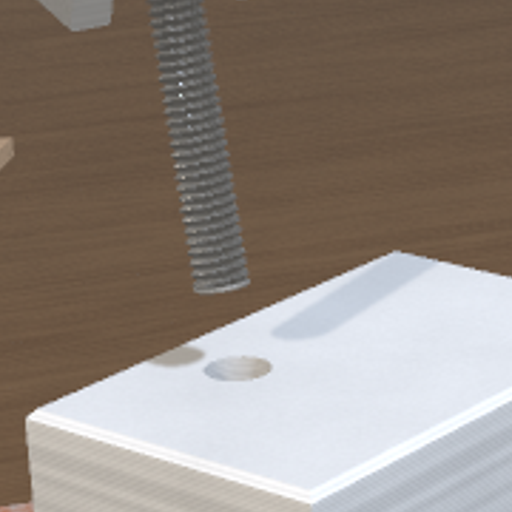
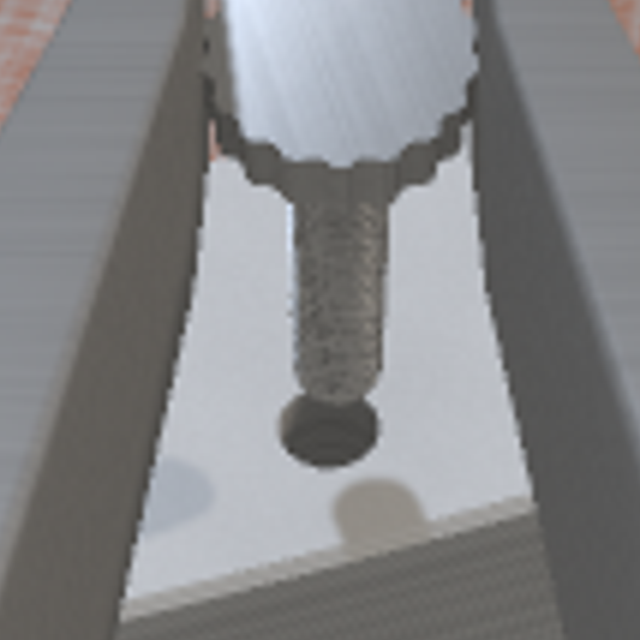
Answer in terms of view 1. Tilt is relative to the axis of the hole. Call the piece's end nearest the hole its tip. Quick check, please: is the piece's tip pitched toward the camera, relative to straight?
Yes
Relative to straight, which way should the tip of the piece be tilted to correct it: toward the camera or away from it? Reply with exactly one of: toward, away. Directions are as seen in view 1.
away
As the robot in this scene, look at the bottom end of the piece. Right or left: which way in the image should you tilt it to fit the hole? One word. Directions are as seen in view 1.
left
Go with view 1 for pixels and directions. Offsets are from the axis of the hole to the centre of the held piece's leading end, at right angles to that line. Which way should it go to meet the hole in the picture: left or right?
Right
